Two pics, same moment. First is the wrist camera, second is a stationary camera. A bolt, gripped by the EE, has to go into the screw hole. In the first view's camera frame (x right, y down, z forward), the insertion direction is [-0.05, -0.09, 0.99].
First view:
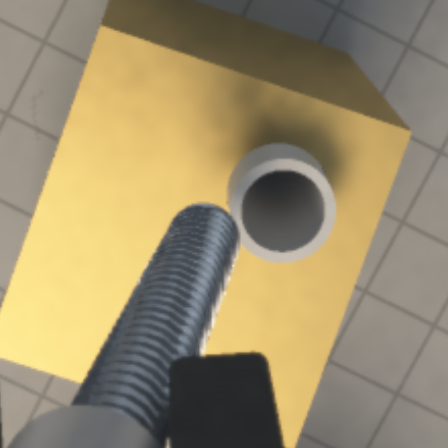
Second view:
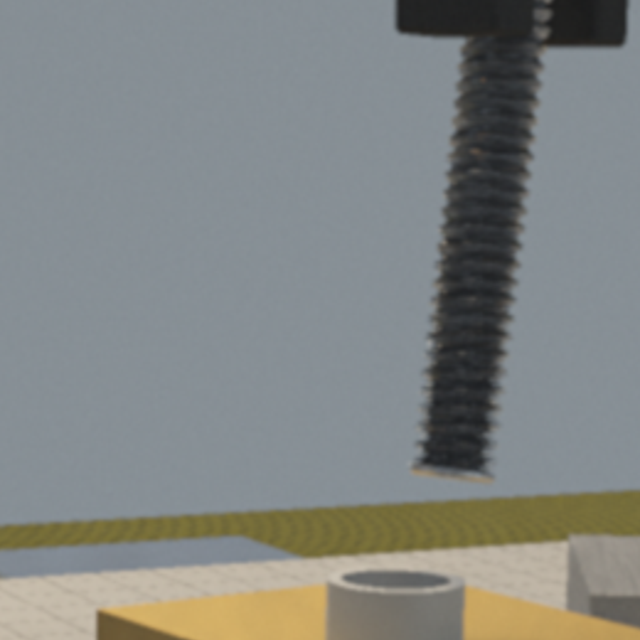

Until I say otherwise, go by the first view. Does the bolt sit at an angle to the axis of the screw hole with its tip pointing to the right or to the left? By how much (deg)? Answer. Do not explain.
right, 11°

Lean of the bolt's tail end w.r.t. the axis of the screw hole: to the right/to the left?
left
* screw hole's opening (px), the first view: [283, 211]
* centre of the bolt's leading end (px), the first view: [204, 236]
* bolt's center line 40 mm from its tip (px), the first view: [117, 430]
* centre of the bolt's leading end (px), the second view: [452, 478]
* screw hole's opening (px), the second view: [395, 579]
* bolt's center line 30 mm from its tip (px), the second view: [491, 144]
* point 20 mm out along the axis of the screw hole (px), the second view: [402, 348]
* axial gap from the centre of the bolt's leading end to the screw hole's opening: 0.79 cm
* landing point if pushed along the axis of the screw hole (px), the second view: [449, 565]
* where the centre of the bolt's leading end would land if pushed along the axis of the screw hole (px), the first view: [202, 213]
